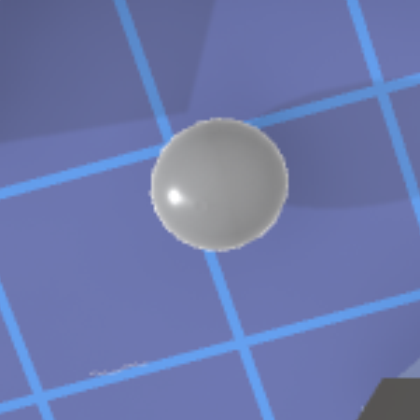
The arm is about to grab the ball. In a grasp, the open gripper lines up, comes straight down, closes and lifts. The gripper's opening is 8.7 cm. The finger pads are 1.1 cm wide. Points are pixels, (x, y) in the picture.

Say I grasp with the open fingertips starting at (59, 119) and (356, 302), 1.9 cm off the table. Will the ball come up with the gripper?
Yes.
